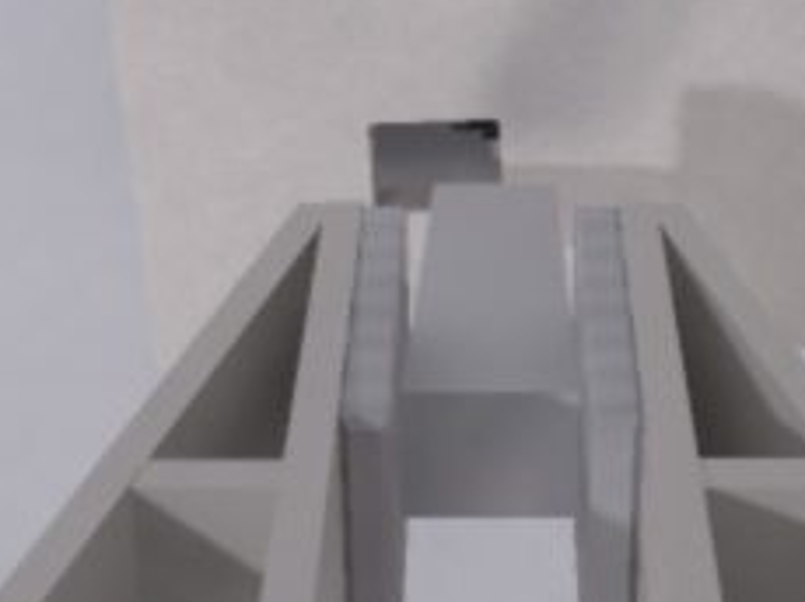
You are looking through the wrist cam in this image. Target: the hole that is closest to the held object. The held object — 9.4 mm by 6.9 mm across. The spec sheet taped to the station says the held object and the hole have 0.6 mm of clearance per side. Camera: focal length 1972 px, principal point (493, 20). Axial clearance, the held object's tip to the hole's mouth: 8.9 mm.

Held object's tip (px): (495, 227)
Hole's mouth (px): (436, 166)
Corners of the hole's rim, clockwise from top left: (367, 123), (499, 118), (503, 208), (374, 213)
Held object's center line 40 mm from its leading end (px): (491, 397)
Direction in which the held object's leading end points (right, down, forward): [0.01, -0.14, 0.99]
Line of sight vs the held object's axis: 13.9°
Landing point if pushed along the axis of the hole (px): (496, 175)
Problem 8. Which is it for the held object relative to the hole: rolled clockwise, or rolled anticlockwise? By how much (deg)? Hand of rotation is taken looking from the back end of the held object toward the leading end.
Clockwise, 2.8°
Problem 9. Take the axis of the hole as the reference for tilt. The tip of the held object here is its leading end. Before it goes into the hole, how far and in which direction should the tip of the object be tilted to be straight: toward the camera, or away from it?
14.7° toward the camera
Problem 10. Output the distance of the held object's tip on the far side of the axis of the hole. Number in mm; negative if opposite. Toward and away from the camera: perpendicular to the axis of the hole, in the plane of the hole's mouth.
0.5
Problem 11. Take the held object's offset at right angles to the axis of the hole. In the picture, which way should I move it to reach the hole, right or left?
left
